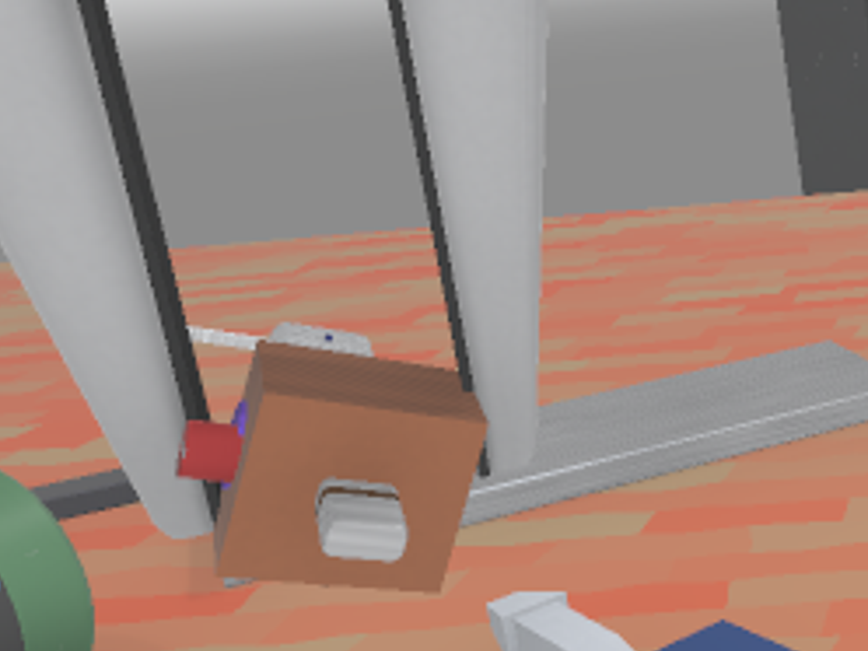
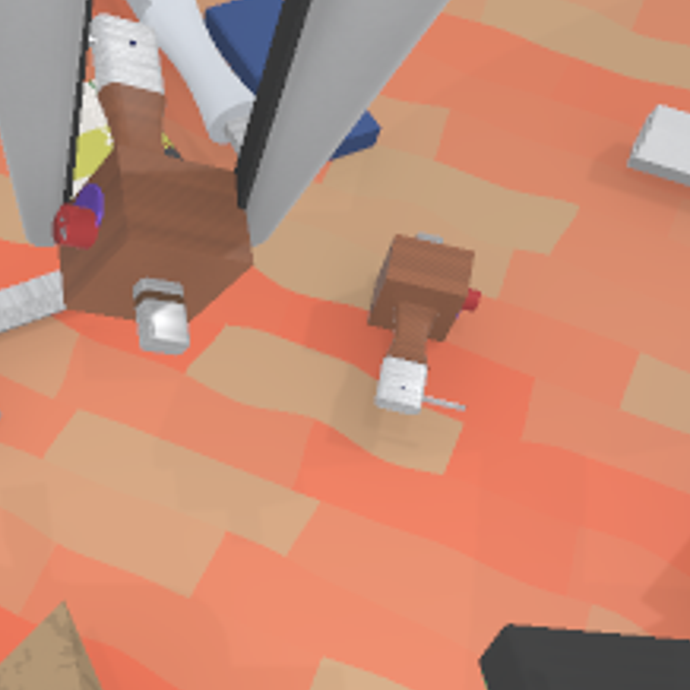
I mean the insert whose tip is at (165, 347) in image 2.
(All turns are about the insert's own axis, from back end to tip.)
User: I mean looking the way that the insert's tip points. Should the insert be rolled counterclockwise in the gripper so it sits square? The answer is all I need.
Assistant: No

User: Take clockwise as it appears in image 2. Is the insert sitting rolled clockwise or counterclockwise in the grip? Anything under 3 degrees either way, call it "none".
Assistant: Clockwise

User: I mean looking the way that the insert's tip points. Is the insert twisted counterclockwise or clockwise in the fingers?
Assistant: Counterclockwise

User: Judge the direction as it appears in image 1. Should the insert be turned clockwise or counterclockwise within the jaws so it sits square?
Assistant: Counterclockwise

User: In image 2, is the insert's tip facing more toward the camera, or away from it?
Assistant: Toward
